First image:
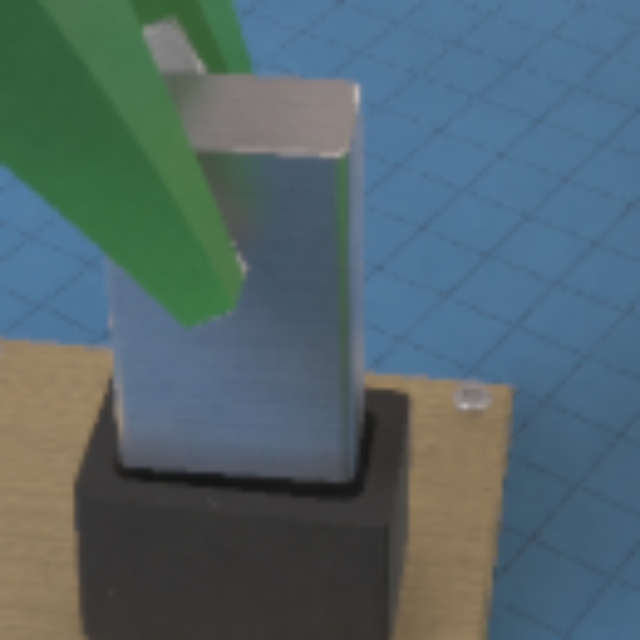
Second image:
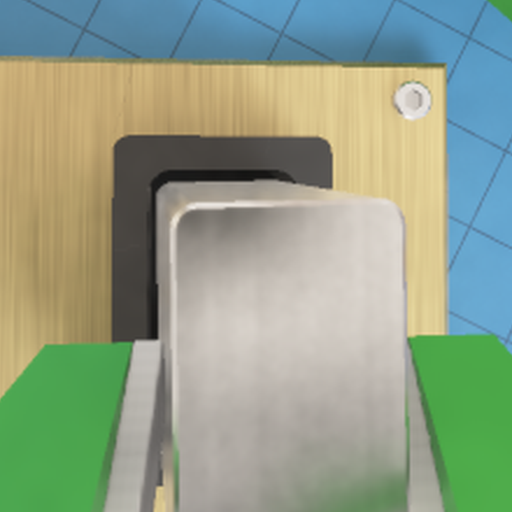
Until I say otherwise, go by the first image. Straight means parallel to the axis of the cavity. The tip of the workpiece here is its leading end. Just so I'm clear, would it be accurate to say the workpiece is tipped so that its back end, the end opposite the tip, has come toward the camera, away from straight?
Yes
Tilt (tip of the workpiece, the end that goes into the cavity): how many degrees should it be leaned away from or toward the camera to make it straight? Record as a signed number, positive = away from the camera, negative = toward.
-2°
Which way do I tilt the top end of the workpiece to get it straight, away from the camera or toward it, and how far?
Away from the camera, 2 degrees
